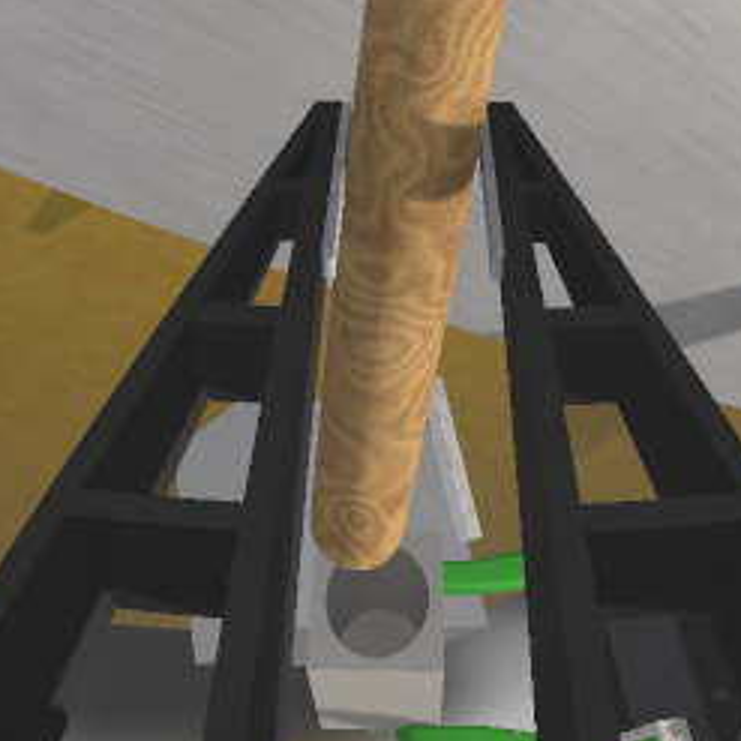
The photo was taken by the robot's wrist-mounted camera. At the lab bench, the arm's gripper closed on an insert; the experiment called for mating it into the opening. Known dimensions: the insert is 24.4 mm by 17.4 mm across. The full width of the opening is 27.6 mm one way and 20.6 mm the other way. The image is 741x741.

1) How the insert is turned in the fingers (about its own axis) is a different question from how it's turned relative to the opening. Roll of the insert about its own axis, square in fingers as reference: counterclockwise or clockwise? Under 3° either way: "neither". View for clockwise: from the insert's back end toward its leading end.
neither
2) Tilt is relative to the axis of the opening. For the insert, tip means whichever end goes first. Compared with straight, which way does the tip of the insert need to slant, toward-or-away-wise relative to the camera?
Away from the camera
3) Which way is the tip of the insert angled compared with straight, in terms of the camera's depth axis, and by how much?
Toward the camera, 5.9°
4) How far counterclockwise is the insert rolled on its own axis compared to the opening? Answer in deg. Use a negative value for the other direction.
-1.2
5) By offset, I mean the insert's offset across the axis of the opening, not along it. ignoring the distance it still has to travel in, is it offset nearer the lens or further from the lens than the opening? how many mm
further from the lens, 5.6 mm
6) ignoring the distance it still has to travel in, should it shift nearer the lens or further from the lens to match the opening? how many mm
nearer the lens, 5.6 mm
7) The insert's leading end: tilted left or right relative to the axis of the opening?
Left
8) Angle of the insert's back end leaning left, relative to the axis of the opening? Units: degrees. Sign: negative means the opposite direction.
-7.9
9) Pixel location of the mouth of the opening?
x=377, y=597
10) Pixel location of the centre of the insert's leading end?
x=357, y=521
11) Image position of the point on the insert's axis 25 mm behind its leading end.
x=371, y=428
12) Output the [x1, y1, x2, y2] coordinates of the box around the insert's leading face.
[315, 477, 398, 569]
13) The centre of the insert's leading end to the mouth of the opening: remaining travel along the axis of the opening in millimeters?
20.7 mm
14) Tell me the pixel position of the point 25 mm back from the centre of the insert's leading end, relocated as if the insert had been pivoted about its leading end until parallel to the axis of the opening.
x=350, y=440
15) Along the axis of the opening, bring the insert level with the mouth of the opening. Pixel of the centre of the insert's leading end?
x=361, y=575
